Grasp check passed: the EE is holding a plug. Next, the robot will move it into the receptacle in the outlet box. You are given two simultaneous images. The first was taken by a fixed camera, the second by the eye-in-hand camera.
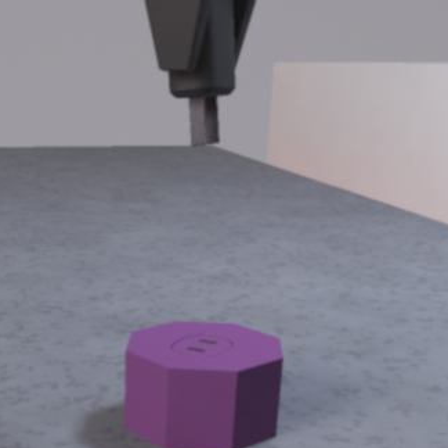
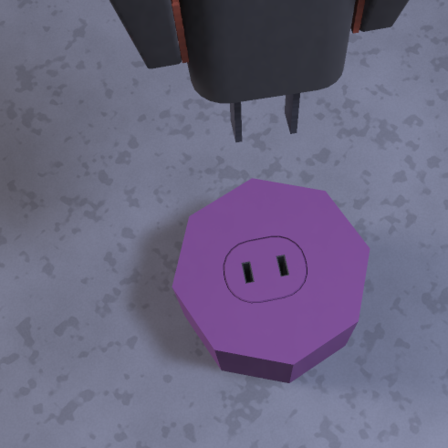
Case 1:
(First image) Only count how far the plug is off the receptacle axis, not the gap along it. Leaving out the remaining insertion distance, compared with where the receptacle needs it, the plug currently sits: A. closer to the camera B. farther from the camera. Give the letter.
B

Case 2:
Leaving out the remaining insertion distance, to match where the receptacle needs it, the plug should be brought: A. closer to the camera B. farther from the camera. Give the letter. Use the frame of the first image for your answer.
A

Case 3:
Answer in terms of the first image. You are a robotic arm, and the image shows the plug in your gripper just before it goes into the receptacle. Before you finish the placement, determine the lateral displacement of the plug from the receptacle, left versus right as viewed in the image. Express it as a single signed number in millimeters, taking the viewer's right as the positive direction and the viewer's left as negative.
-2.9 mm

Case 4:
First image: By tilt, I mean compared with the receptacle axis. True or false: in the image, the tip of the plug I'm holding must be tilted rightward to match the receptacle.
False

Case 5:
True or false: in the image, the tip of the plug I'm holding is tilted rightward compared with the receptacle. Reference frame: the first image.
True

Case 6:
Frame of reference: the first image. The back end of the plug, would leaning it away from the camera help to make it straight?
No

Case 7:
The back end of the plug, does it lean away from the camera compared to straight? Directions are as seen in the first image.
Yes
